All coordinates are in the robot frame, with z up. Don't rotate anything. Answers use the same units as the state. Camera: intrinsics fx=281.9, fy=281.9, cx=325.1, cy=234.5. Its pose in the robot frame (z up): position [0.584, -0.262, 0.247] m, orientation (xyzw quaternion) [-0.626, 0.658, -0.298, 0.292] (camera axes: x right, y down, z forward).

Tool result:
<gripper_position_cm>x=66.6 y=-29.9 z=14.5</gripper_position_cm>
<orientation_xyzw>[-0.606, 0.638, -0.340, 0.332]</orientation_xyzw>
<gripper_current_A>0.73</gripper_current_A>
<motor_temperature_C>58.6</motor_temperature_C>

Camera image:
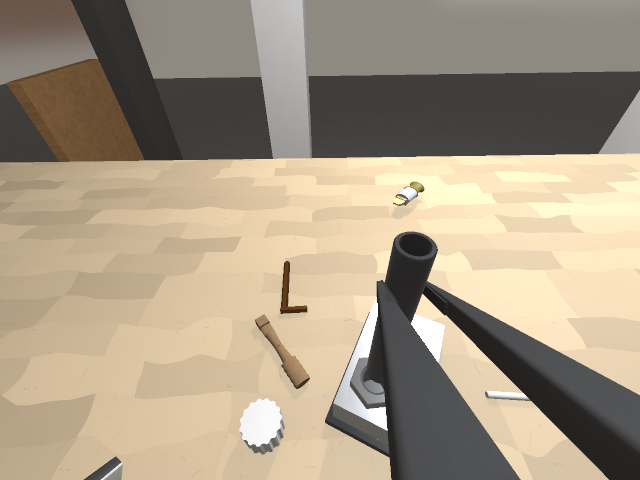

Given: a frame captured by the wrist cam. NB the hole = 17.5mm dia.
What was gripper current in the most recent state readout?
0.73 A
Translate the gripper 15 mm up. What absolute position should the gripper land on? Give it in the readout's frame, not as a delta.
x=66.6 y=-29.9 z=16.0
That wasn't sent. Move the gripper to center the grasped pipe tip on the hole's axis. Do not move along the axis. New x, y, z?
x=66.9 y=-29.9 z=14.5
